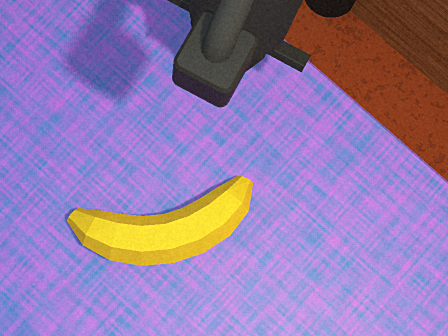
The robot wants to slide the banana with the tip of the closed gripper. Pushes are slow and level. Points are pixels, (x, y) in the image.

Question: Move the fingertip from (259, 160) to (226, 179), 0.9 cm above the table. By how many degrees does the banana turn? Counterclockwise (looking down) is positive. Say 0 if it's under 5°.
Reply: 0
